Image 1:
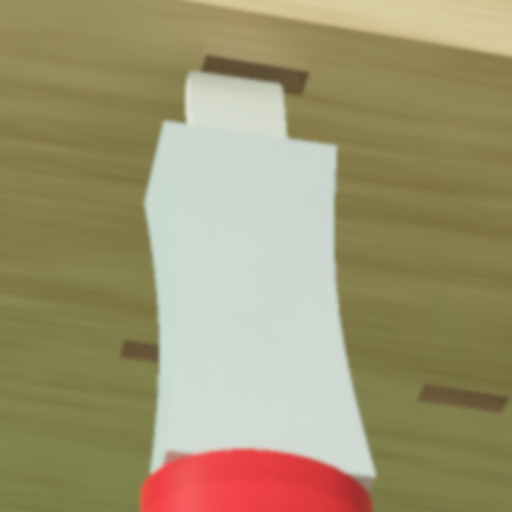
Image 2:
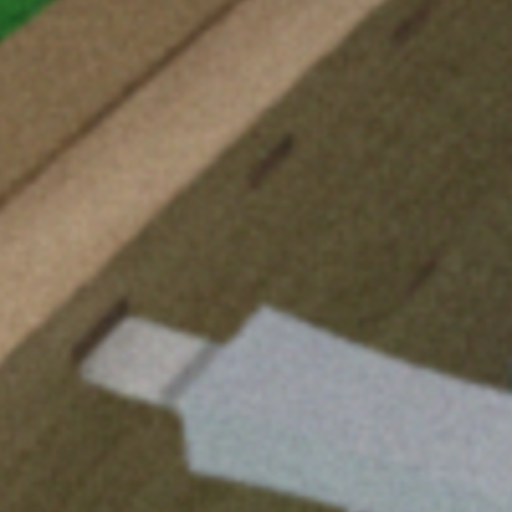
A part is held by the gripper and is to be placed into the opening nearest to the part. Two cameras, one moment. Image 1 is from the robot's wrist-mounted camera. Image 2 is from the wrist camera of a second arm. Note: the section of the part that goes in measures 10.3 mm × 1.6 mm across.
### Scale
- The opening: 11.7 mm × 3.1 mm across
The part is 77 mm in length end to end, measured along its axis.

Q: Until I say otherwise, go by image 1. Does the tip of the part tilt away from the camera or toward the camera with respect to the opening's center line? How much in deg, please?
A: toward, 1°

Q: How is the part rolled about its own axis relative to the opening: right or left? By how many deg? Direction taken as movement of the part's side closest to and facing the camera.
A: left, 2°

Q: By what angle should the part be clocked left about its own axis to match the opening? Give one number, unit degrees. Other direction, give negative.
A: -2

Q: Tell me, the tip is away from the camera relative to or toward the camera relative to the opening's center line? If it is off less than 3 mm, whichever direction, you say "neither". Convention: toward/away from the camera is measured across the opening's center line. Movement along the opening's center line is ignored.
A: neither

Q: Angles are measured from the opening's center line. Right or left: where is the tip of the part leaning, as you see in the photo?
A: right

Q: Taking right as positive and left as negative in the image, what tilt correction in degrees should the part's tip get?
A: -2°
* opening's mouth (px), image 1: (254, 75)
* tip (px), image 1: (233, 83)
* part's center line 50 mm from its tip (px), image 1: (251, 414)
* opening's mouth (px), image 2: (100, 330)
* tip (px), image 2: (104, 347)
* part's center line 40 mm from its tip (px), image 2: (423, 450)
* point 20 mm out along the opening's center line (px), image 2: (255, 372)
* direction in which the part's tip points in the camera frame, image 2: [-0.91, -0.30, 0.30]
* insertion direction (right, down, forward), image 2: [-0.91, -0.27, 0.31]
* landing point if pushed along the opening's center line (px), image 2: (89, 343)
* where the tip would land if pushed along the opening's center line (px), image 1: (233, 73)

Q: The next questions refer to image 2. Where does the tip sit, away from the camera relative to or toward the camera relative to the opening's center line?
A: toward
